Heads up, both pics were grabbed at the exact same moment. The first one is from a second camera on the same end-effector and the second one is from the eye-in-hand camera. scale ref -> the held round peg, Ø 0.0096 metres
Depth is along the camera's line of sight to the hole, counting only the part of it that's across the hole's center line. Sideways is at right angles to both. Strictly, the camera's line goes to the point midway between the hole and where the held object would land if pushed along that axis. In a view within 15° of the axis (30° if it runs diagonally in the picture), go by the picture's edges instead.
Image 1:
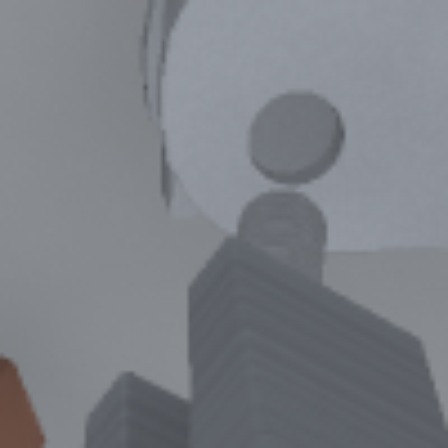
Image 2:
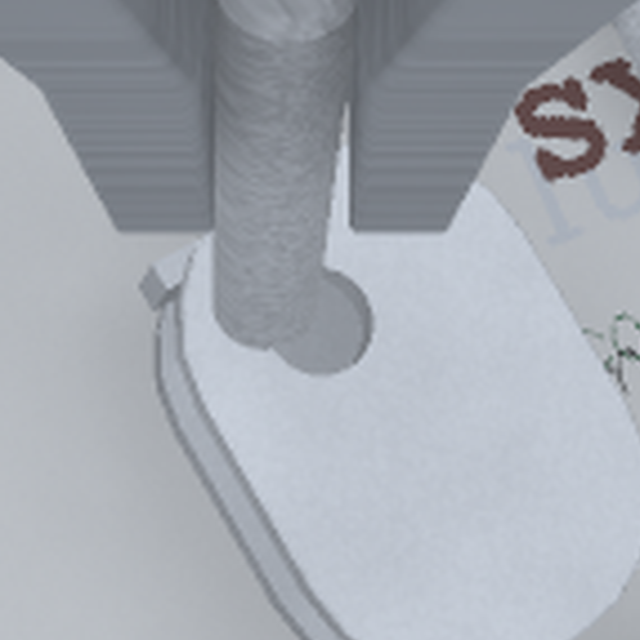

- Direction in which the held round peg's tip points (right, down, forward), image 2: [-0.04, 0.40, 0.92]
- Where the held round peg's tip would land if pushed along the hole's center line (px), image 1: (268, 197)
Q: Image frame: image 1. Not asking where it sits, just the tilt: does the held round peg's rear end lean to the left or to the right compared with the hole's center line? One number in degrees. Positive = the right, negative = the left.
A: -14
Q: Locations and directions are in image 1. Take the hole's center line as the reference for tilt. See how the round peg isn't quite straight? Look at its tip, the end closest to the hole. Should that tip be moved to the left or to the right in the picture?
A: Left
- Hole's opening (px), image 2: (319, 320)
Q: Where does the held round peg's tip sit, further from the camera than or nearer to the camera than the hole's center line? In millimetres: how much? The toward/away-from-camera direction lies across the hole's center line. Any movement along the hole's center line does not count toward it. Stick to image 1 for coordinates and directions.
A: 4.4 mm further
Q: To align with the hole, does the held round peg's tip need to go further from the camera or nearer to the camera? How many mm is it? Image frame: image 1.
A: 4.4 mm nearer
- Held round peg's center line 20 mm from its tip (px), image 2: (271, 206)
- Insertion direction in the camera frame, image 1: [-0.09, -0.47, 0.88]
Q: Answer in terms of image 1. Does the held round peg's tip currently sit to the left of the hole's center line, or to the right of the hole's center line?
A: Left
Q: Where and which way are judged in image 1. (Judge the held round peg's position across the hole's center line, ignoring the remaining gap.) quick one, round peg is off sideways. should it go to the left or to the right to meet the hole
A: to the right
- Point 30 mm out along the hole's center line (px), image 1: (356, 238)
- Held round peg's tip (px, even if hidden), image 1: (282, 226)
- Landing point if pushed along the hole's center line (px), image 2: (245, 328)
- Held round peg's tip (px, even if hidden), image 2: (264, 306)
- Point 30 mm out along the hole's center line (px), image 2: (406, 239)
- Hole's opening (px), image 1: (296, 138)
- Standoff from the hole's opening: 8.9 mm
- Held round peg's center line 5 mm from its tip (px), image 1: (279, 245)
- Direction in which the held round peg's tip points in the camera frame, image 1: [0.16, -0.52, 0.84]
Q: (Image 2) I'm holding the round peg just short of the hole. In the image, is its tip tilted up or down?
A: Down
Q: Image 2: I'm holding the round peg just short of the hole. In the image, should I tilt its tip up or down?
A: Up
